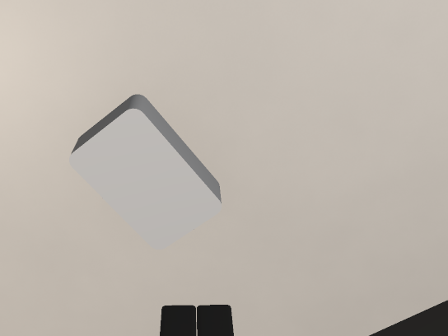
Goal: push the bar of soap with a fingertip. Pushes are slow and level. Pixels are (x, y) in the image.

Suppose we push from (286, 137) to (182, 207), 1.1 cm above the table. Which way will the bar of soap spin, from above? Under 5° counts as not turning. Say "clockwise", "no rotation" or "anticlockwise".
clockwise
